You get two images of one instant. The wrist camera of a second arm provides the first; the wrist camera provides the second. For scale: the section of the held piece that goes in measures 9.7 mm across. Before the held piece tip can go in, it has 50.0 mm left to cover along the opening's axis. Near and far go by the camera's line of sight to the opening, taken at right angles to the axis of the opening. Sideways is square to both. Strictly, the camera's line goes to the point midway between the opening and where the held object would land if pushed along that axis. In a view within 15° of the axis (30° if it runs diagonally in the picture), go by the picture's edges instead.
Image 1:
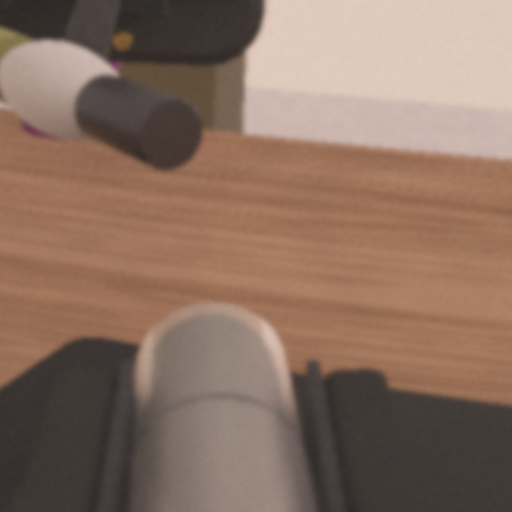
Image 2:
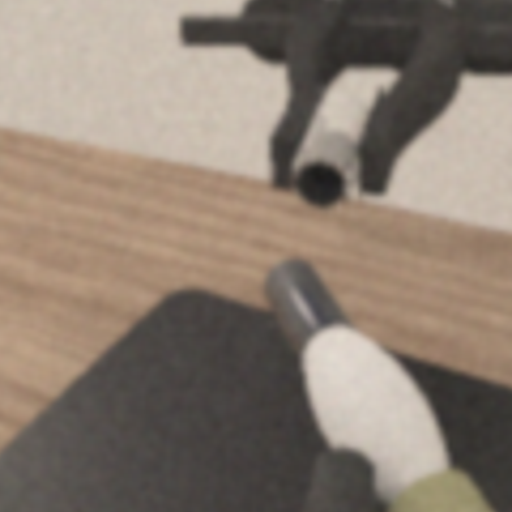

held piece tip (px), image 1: x=172, y=135
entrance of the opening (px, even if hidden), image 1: x=211, y=368
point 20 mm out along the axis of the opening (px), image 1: x=205, y=285
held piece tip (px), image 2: x=290, y=282
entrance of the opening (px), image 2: x=320, y=185
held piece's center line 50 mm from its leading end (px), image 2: x=416, y=483
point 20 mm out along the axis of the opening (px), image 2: x=304, y=233
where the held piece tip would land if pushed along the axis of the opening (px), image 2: x=335, y=150
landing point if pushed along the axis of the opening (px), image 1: x=172, y=283

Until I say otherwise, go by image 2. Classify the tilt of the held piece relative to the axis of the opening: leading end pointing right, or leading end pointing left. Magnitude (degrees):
left, 28°

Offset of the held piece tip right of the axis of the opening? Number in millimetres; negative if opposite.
+0.4

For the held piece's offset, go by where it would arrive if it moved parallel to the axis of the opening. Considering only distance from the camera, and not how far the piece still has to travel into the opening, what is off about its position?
It is too close to the camera
